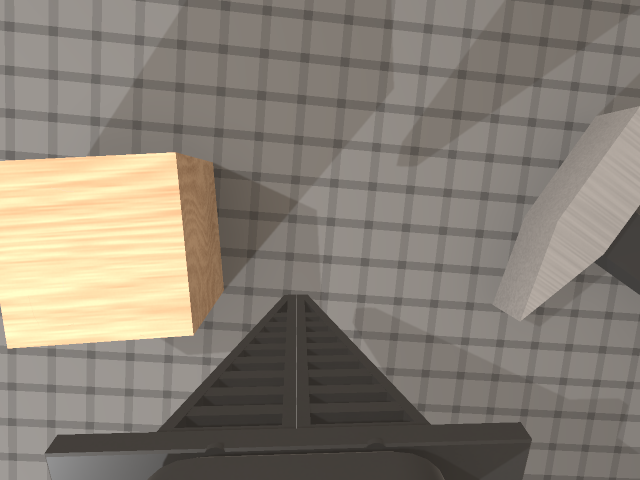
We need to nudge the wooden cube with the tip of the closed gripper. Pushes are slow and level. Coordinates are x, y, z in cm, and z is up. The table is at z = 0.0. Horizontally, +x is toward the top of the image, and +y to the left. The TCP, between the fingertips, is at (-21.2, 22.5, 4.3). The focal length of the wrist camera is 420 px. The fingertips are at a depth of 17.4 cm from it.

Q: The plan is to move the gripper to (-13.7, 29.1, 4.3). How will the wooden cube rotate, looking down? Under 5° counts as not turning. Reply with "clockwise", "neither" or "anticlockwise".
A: anticlockwise

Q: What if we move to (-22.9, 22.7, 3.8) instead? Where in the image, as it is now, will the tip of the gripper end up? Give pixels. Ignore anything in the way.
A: (293, 340)

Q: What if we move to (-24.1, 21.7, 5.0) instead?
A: (317, 377)

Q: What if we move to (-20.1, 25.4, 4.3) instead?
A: (226, 278)

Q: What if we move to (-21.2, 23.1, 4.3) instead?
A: (283, 304)
